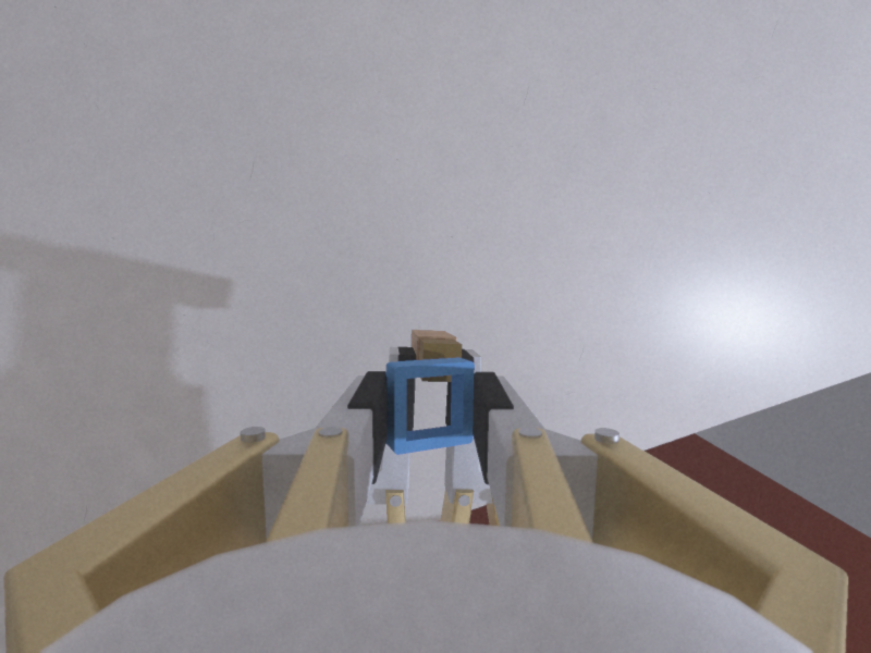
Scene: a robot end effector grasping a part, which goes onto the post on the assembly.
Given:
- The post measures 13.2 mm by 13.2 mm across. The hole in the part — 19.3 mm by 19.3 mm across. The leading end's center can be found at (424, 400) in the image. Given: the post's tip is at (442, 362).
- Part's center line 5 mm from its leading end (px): (430, 404)
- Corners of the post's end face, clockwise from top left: (423, 342), (462, 344), (460, 382), (422, 381)
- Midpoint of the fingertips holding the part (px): (430, 403)
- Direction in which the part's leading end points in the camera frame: [-0.42, -0.10, 0.90]
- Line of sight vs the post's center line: 11°
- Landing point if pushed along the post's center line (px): (423, 396)
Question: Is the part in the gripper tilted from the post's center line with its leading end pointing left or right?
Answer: Left
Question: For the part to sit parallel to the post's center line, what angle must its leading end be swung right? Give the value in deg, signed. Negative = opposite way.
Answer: 18
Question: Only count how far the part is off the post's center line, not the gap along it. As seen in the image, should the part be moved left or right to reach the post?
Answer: Right
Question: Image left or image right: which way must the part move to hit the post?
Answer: Image right
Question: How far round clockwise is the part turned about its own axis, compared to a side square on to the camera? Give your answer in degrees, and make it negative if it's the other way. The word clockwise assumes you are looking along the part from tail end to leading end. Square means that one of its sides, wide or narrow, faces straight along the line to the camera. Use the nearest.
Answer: -34
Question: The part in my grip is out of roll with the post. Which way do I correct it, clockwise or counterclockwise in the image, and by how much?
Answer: Clockwise, by 2°.
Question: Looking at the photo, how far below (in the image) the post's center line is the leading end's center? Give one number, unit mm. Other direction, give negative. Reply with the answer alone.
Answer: 11.4
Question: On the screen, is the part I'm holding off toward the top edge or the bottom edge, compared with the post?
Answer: bottom
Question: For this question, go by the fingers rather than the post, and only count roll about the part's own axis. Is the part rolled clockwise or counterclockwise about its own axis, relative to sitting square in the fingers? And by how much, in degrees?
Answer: 0°
